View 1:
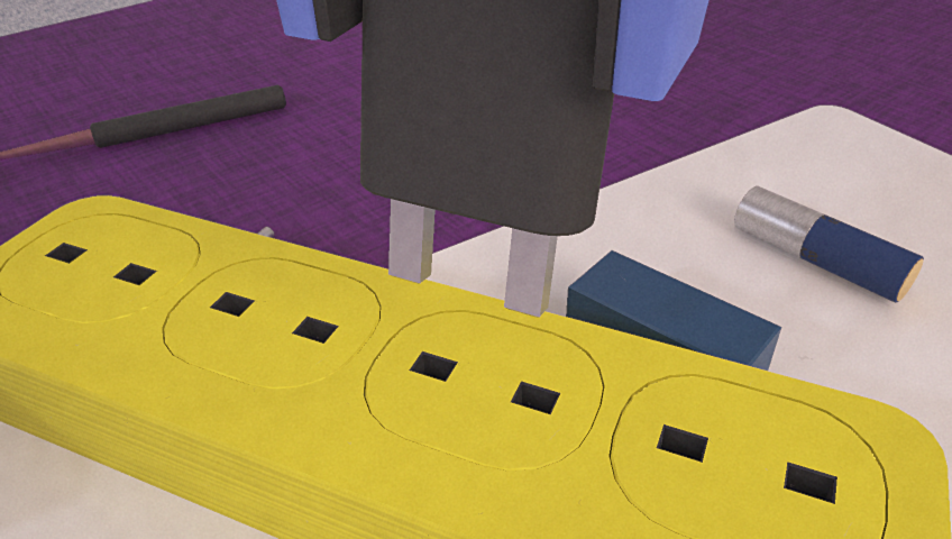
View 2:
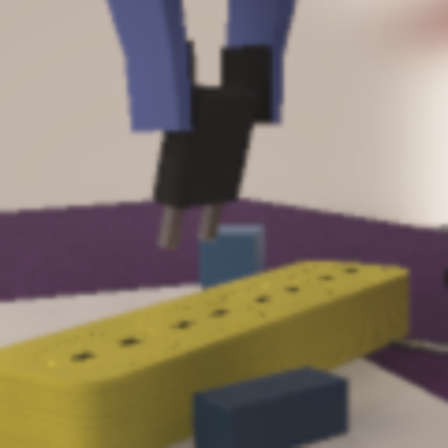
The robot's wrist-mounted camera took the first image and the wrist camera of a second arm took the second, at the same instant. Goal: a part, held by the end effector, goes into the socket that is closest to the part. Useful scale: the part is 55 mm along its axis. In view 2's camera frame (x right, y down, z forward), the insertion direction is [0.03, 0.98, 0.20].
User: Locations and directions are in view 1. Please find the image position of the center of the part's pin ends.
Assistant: (466, 293)
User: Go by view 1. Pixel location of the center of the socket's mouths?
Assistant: (483, 381)
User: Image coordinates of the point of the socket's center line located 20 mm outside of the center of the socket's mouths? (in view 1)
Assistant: (481, 306)
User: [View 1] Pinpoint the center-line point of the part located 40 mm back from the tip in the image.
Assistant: (485, 52)
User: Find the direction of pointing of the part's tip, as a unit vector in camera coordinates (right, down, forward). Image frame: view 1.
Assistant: [-0.08, 0.90, 0.42]
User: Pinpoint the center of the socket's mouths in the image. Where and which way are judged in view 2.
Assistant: (201, 318)
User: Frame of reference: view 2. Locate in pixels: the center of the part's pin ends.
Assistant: (188, 242)
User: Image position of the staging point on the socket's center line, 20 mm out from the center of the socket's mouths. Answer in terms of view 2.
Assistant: (200, 264)
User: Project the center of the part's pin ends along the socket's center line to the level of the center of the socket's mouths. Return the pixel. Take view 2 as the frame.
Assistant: (190, 316)
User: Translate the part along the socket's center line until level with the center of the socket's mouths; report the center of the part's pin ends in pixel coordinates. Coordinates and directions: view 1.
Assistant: (470, 400)
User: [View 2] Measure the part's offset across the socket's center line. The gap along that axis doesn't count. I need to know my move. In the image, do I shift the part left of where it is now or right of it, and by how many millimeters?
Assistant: Right of it, 4 mm
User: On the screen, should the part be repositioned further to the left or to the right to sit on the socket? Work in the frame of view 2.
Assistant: It should be repositioned further to the right.
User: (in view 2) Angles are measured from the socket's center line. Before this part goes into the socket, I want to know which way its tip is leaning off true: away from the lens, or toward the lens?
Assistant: Away from the lens
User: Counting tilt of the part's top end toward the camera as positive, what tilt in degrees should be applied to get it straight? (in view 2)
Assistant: -9°
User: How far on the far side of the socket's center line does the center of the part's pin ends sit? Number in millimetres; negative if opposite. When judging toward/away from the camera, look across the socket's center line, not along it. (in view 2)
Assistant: 4
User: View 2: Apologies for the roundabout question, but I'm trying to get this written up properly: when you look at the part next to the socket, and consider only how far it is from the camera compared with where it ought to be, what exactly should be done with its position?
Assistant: Move it closer to the camera
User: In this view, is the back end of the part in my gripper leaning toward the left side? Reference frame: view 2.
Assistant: No
